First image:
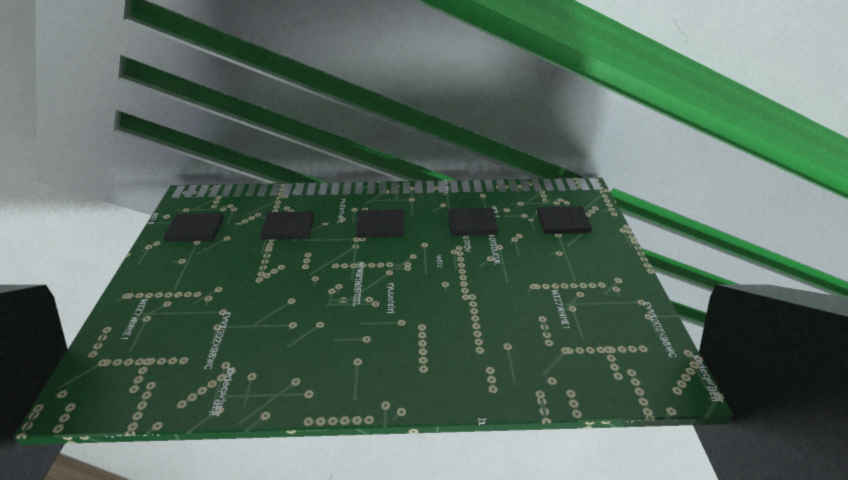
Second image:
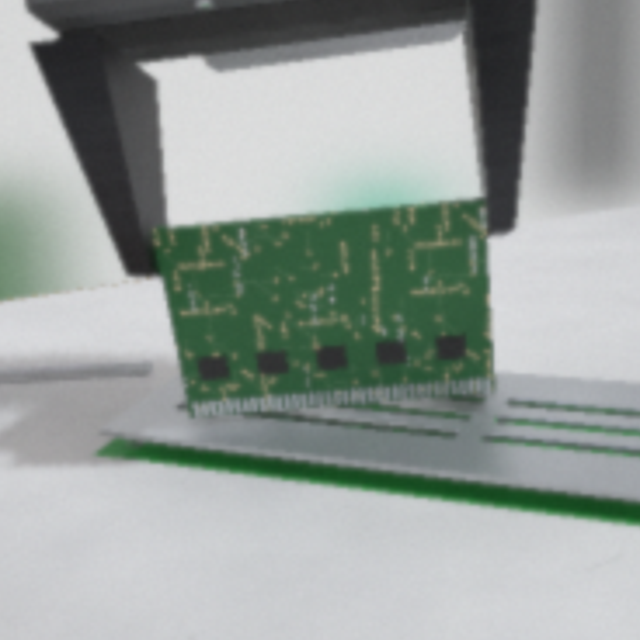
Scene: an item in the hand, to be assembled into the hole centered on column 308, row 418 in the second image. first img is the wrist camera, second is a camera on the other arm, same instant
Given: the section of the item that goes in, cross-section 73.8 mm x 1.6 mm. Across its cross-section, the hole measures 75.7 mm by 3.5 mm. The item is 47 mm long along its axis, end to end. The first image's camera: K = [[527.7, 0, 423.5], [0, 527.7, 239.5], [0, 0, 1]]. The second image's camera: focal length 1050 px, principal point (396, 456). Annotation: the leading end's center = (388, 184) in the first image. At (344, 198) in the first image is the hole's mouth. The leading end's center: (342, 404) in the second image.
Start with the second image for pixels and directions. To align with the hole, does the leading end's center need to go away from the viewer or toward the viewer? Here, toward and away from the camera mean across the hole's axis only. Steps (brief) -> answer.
The second image: leading end at (342, 404), hole at (308, 418)
The first image: leading end at (388, 184), hole at (344, 198)
Let g be the gap along the axis, d the offset away from the second image's camera, and s the offset to the right in the second image
s ≈ 8.5 mm
In the second image it looks 2.2 mm out along the axis: 0.91 g + 0.42 d - 0.01 s = 2.2
In the first image it looks -3.6 mm out along the axis: 0.56 g - 0.78 d - 0.28 s = -3.6
Solving: g = 1.3 mm, d = 2.5 mm
=> Toward

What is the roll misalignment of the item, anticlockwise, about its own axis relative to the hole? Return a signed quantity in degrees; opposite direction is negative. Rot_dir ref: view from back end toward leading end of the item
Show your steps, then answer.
Across its leading end, its midline runs from (197, 416) to (489, 391)
Matched to the hole, that would run from (218, 391) to (480, 418)
So it's rolled about 24° anticlockwise
=> 24

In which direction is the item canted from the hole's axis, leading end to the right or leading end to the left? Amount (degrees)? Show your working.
Leading end at (342, 404)
30 mm back along its center line: (326, 285)
If it were straight, that would be at (326, 285)
The difference has a component of 0.7 px to the right
At about 4.4 px/mm, that's 0.7 / 4.4 = 0.2 mm
Its back end leans asin(0.2 / 30) = 0° that way
=> 0°

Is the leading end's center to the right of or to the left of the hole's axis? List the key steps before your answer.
Leading end at (342, 404), hole at (308, 418)
Gap along the axis ≈ 1.3 mm
Pushed straight in, it lands at (342, 409)
Its miss has a component of 35.6 px to the right
Scale that way ≈ 4.17 px/mm
Offset = 35.6 / 4.17 = 8.5 mm
=> Right

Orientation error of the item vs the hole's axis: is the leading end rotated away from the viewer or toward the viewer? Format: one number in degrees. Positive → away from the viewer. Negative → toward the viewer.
1
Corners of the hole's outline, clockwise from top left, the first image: (117, 111), (531, 253), (522, 266), (115, 130)
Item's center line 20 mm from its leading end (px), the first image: (386, 260)
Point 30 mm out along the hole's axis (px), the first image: (323, 323)
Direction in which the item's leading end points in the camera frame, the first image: [-0.03, -0.63, 0.78]
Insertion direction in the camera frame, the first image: [-0.03, -0.62, 0.78]
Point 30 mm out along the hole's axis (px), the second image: (290, 299)
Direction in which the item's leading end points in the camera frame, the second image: [0.09, 0.88, 0.47]
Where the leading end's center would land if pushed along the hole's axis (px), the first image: (389, 180)
